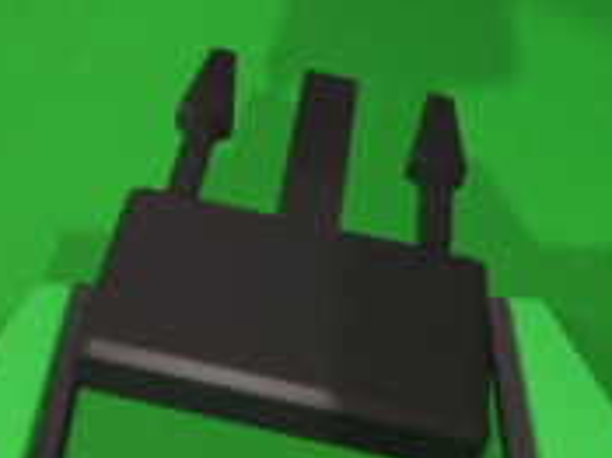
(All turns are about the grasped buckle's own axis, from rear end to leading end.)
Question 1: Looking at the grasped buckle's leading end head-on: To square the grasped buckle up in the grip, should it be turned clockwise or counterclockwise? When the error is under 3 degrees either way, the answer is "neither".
clockwise
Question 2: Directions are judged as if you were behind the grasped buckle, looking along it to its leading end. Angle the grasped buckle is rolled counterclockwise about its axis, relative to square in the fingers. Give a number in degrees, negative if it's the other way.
-6.5
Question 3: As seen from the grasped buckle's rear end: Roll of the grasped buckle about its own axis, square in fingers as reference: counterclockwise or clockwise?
clockwise
